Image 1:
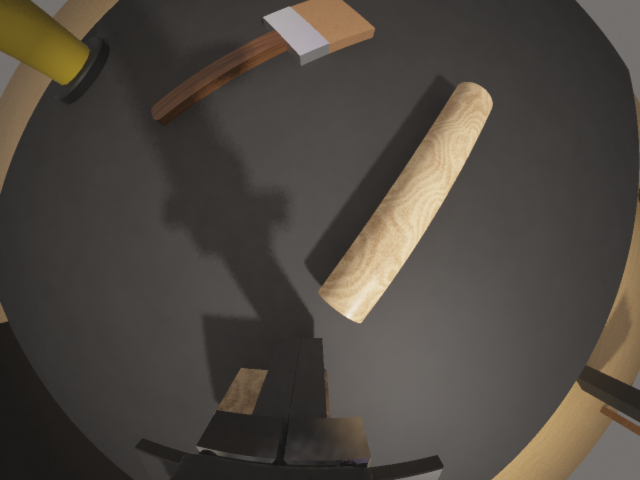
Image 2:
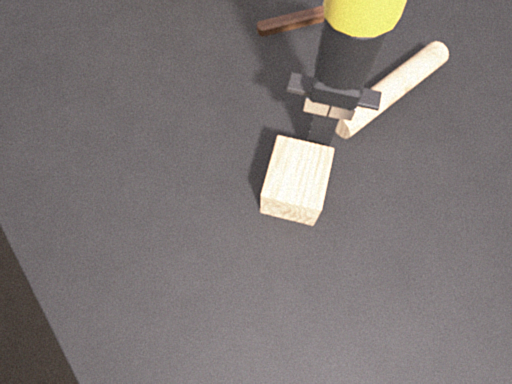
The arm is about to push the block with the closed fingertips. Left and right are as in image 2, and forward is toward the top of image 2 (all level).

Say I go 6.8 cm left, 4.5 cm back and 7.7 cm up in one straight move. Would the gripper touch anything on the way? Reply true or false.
true
